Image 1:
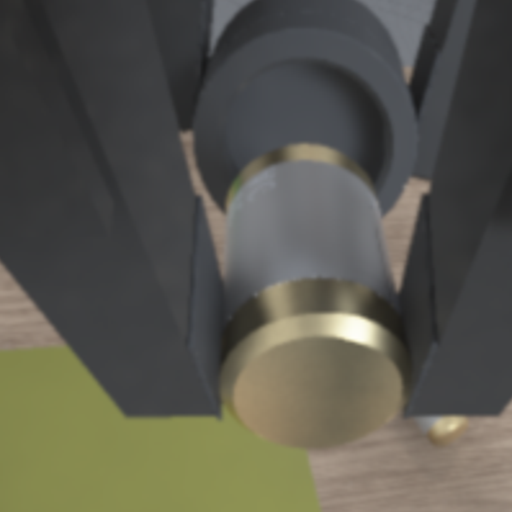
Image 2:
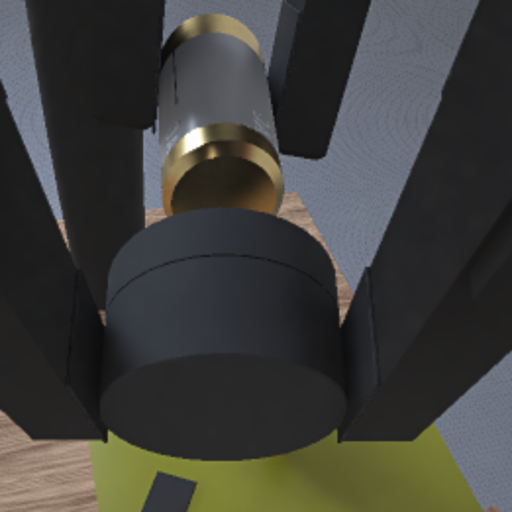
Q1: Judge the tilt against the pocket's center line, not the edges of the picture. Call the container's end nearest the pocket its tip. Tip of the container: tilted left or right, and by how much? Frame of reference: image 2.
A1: Right by 4°
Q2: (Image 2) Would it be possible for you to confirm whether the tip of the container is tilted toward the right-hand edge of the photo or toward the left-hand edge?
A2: It is tilted toward the right-hand edge.
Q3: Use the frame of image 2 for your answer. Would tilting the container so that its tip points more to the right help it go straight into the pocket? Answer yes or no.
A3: no
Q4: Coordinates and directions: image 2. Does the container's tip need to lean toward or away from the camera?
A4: It needs to lean away from the camera.
